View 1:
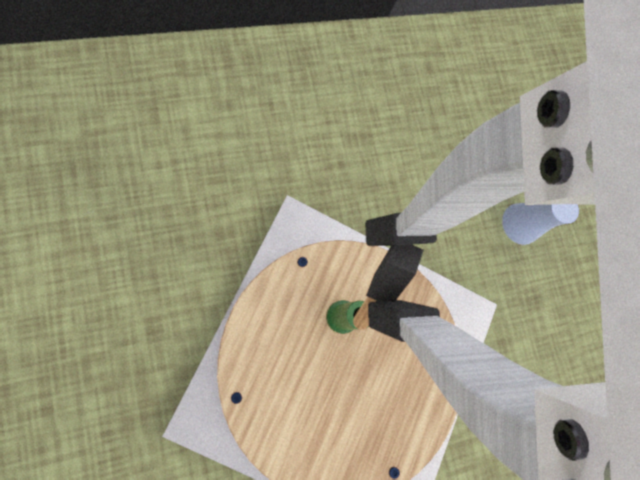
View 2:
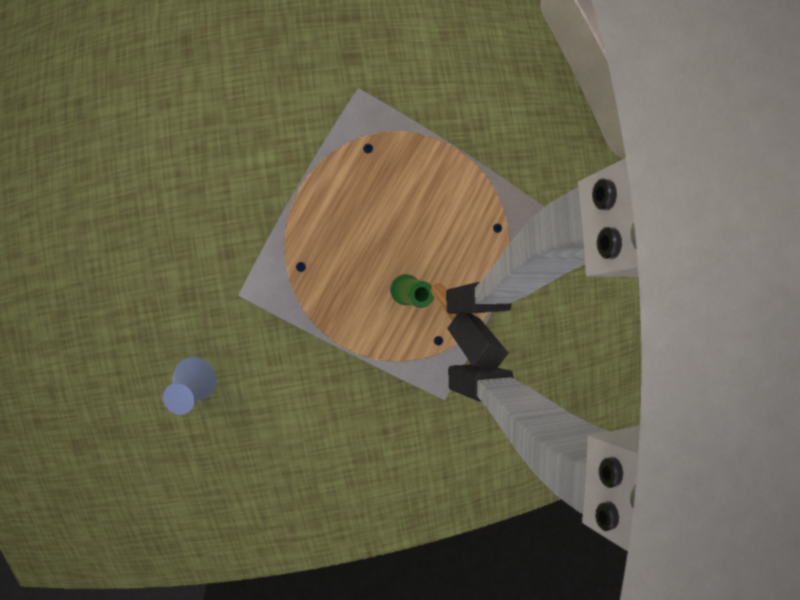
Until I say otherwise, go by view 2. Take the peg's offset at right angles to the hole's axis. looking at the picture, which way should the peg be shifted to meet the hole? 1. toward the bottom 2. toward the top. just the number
1
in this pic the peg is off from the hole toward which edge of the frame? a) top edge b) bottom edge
a
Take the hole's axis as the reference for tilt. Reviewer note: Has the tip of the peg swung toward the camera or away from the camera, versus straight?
The tip has swung 6° toward the camera.
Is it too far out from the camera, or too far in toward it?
Too far out from the camera, 3.1 mm.
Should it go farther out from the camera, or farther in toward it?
Farther in toward the camera, 3.1 mm.
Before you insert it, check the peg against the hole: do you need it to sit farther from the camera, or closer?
Closer
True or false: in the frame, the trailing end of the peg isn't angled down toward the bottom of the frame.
False
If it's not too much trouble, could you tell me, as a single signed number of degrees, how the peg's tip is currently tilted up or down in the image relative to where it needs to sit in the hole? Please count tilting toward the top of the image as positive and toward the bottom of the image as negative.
+18°
